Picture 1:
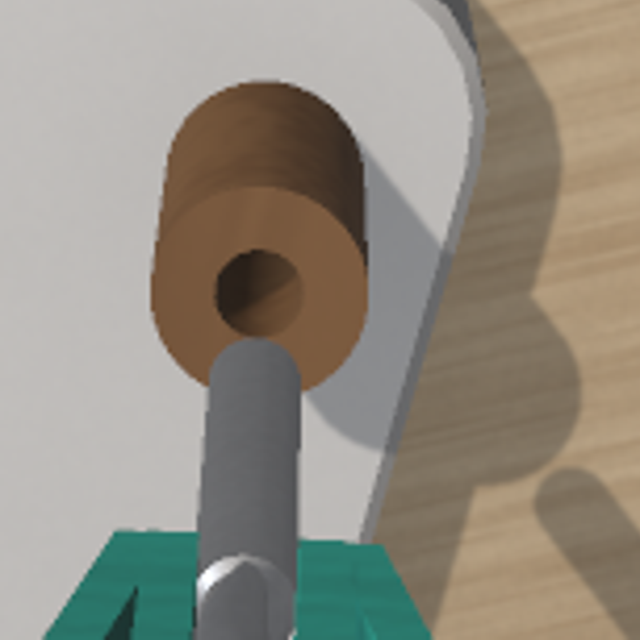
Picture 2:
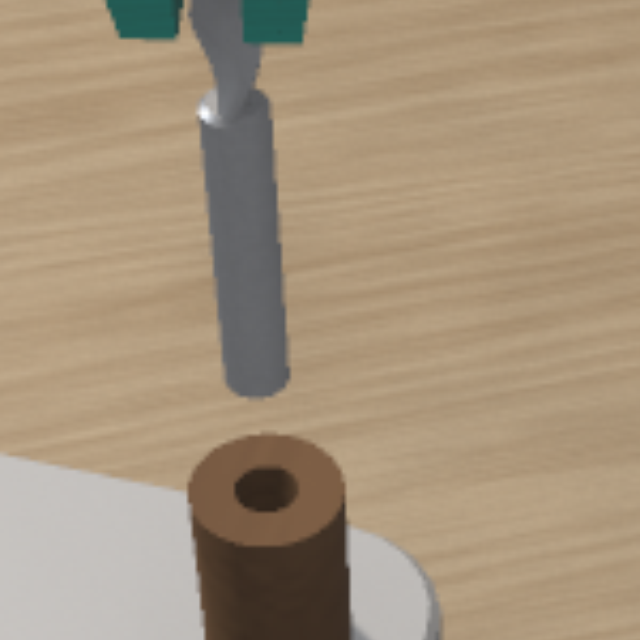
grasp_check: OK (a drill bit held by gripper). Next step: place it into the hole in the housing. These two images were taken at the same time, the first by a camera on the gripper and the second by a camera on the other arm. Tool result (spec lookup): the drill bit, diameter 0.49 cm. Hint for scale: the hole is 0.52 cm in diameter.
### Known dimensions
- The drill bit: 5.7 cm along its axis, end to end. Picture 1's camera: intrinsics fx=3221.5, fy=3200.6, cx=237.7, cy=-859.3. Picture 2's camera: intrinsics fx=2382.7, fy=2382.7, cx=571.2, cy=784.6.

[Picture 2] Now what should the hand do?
It's lined up and straight, so guide it straight in.
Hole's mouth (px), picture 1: [259, 293]
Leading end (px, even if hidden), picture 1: [255, 379]
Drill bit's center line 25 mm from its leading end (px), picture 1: [243, 607]
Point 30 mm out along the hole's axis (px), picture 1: [247, 538]
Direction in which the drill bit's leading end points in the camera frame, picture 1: [0.03, -0.03, 1.00]
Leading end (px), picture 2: [257, 380]
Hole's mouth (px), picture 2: [266, 489]
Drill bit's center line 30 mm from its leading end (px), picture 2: [229, 45]
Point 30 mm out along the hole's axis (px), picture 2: [241, 188]
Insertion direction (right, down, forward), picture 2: [-0.04, 0.60, 0.80]
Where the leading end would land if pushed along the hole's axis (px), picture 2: [266, 489]
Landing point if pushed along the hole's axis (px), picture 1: [259, 293]
